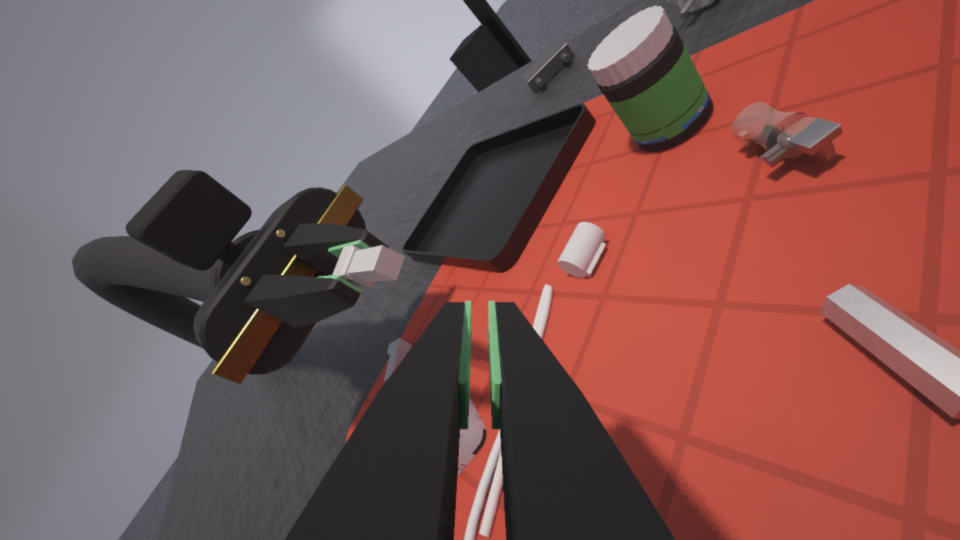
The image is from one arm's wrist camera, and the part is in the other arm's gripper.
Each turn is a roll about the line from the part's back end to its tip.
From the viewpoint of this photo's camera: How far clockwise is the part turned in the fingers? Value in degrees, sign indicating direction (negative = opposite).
-11
